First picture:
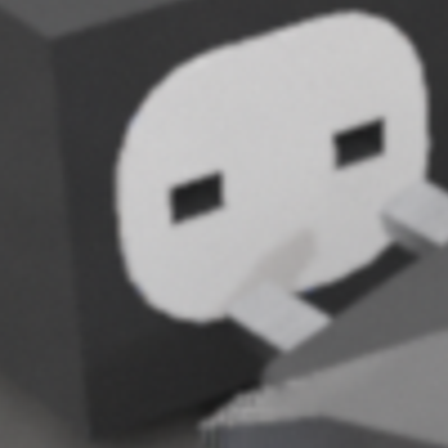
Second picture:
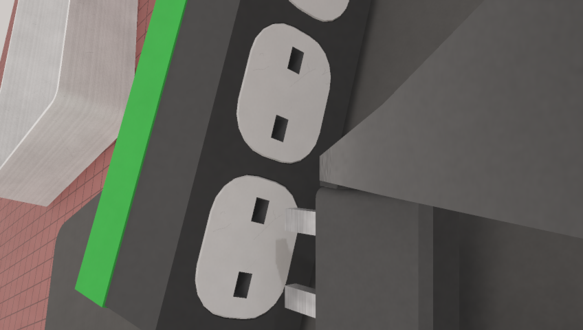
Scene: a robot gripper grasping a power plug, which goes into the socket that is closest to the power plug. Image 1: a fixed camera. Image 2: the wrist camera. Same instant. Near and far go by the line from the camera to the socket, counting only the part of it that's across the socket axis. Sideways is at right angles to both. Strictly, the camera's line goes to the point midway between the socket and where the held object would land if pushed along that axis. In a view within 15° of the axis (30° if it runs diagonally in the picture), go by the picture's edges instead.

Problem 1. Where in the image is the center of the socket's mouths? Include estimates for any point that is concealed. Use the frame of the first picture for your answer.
(279, 170)
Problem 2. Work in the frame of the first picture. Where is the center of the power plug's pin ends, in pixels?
(324, 255)
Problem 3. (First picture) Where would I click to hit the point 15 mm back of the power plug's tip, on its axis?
(402, 302)
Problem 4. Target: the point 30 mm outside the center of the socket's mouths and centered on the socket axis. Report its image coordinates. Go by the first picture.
(429, 267)
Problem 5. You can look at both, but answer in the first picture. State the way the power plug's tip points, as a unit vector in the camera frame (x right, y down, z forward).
[-0.58, -0.39, 0.71]
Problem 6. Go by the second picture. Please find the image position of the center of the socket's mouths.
(251, 247)
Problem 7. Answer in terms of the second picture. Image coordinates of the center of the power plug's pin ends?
(289, 256)
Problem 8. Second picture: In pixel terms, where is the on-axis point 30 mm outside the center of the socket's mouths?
(321, 266)
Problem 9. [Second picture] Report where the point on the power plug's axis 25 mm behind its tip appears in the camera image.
(351, 271)
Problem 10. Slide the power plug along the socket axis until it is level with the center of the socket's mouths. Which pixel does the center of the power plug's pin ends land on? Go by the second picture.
(270, 251)
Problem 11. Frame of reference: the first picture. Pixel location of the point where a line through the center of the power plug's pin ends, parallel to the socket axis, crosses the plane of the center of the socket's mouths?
(281, 227)
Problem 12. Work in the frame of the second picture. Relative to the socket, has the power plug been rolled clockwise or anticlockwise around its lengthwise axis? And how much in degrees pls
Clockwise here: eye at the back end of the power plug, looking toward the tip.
15° anticlockwise
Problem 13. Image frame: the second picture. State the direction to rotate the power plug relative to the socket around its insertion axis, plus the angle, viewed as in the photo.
clockwise, 15°
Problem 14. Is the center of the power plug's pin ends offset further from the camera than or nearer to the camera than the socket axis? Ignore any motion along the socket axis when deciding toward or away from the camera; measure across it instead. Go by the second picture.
Further
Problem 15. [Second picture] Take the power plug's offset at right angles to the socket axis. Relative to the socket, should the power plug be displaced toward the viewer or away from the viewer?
Toward the viewer
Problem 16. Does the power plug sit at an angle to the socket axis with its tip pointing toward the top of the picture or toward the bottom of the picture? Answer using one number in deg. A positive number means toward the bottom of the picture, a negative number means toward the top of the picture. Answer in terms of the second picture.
2
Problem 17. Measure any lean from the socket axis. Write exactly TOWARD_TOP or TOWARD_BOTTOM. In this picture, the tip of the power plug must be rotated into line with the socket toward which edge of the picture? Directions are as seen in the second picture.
TOWARD_TOP
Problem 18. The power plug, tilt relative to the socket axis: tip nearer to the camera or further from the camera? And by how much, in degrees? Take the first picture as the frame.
1° nearer
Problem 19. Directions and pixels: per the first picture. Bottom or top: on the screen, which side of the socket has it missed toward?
bottom
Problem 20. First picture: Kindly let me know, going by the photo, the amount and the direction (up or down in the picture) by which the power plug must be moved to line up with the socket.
Up, 5.3 mm
